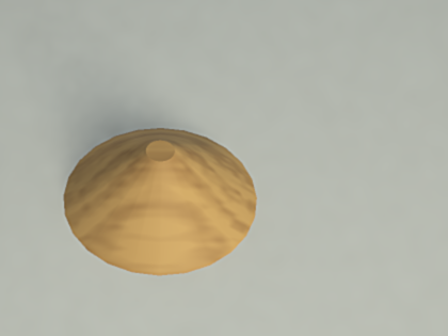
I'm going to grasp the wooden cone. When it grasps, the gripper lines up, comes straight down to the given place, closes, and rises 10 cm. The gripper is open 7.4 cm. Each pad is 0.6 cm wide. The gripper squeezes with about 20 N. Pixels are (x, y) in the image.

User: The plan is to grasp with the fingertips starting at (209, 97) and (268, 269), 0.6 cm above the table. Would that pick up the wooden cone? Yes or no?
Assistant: No
